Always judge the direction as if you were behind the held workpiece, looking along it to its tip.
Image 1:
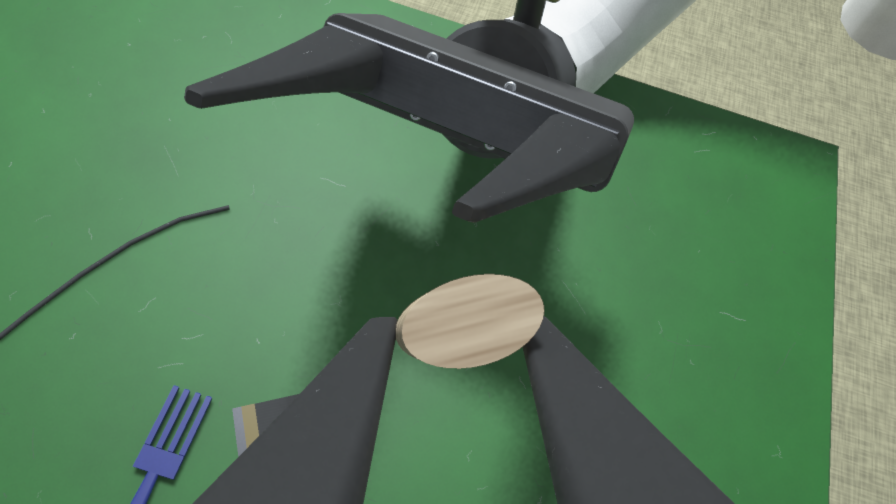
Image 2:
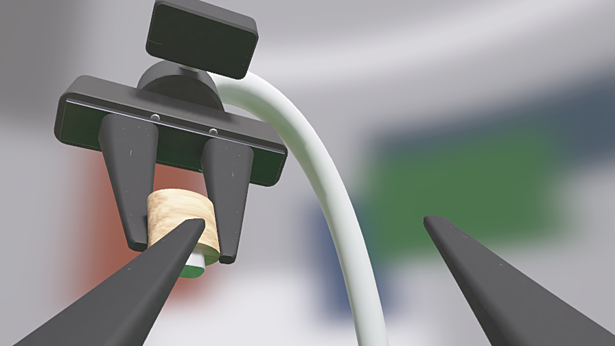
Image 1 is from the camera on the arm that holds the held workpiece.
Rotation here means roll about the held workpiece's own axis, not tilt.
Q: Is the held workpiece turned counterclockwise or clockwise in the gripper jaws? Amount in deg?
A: counterclockwise, 13.5 degrees

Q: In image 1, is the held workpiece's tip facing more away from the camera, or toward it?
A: away

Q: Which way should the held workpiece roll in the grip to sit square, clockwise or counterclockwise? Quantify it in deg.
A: clockwise, 13.5 degrees
